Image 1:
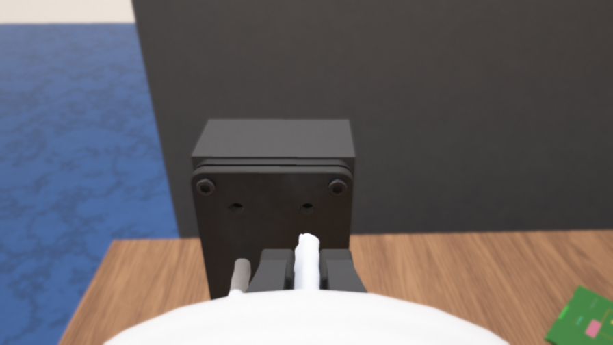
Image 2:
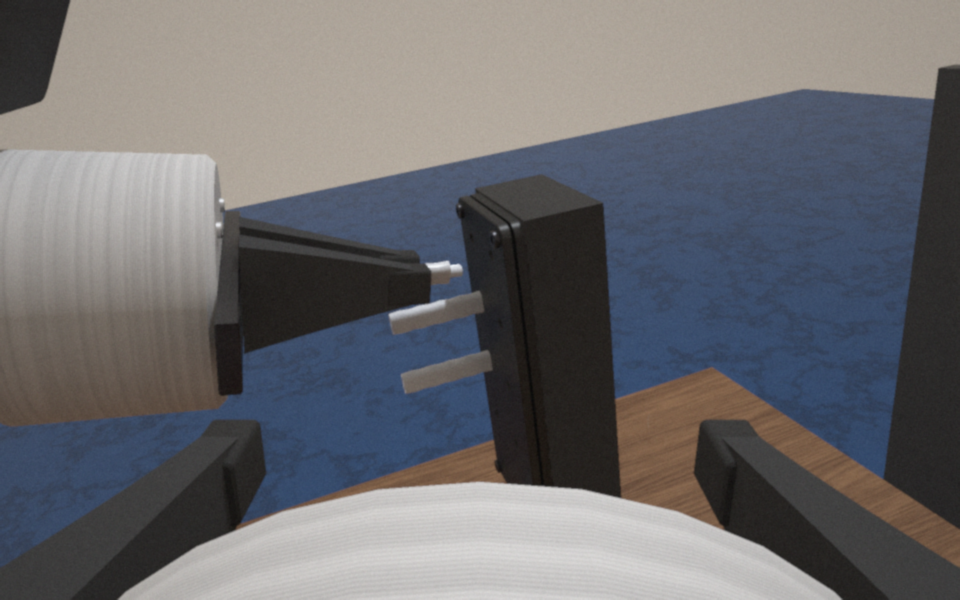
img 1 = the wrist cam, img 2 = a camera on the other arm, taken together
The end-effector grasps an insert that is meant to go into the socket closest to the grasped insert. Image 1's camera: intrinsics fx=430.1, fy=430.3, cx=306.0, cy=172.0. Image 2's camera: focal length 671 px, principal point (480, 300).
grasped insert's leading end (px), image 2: (461, 270)
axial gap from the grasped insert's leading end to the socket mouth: 12 mm

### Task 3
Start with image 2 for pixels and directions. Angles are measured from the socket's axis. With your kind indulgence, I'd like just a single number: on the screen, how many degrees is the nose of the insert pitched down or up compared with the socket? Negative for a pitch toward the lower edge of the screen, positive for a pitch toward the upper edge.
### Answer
-6°
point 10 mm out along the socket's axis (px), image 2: (466, 261)

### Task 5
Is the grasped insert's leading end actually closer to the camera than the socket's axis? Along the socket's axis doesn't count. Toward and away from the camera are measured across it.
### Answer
no
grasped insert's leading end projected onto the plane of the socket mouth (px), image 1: (307, 215)
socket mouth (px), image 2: (491, 255)
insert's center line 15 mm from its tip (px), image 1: (306, 267)
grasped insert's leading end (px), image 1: (307, 238)

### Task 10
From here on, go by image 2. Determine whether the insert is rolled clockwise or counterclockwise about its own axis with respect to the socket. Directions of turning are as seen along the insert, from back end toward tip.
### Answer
clockwise

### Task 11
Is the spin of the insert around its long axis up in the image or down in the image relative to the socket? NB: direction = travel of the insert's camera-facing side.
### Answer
down
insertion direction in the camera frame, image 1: [0.01, -0.53, 0.85]
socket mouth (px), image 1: (307, 208)
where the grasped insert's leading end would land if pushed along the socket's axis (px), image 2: (492, 263)
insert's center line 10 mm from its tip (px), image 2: (435, 273)
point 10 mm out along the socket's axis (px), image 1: (307, 227)
